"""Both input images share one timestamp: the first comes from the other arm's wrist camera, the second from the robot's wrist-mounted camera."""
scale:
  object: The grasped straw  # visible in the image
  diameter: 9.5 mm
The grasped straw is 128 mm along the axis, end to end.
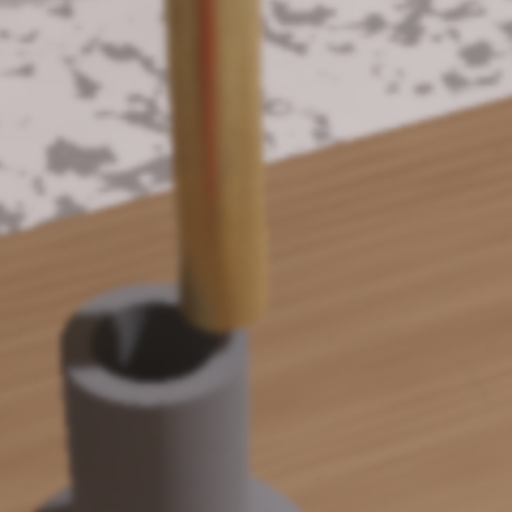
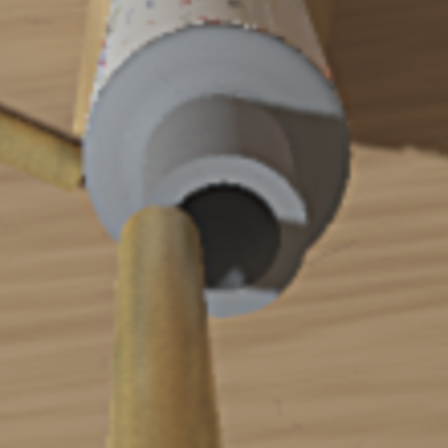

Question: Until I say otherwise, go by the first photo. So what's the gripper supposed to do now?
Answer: Tilt the grasped straw's back end 2.6° to the far side, pivoting on its leading end. Move the grasped straw 7.5 mm left. Then guide it straight in.
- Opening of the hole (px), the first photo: (153, 341)
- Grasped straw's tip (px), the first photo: (222, 301)
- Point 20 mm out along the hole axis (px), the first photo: (146, 191)
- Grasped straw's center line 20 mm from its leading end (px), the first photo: (217, 154)
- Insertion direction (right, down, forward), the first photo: [-0.01, 0.75, 0.67]
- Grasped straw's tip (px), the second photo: (159, 243)
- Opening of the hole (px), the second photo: (223, 237)
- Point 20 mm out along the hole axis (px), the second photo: (227, 295)
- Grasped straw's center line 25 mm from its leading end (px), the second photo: (161, 311)
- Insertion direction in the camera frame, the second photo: [0.00, -0.32, 0.95]
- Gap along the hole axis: 4.3 mm
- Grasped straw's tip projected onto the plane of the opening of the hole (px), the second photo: (159, 232)
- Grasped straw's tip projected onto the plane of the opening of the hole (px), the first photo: (223, 332)
